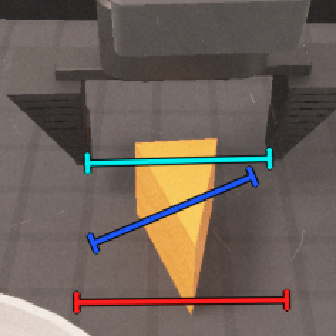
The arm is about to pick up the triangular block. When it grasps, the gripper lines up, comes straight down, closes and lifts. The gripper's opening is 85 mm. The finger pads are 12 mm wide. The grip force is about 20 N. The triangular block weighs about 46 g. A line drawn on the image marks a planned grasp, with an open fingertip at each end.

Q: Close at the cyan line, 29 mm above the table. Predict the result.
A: It's held firmly, and lifts cleanly.
